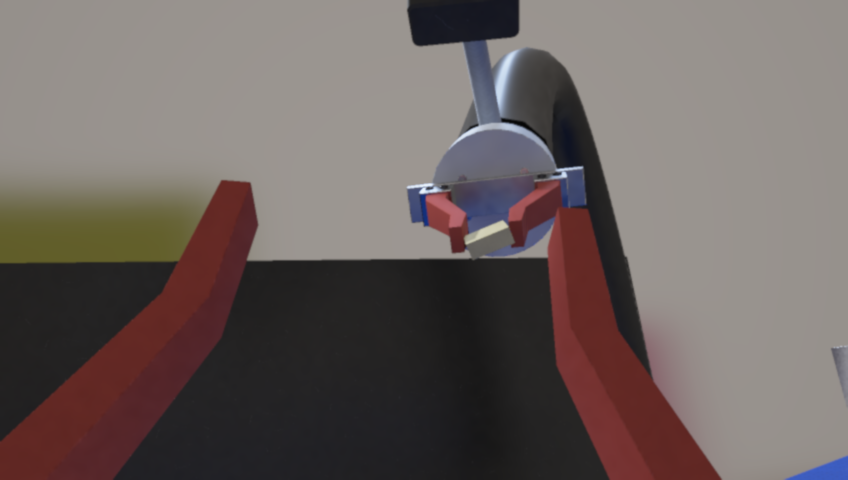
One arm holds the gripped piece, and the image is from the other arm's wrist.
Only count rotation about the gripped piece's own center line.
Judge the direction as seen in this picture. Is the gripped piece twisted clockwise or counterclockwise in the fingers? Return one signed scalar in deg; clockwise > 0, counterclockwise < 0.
-16
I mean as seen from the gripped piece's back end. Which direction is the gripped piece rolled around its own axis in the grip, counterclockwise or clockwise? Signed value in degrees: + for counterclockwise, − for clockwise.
-16
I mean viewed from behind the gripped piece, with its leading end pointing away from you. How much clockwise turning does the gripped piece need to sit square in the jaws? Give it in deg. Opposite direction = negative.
-16
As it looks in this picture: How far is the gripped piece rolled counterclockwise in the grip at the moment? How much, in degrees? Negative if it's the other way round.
16
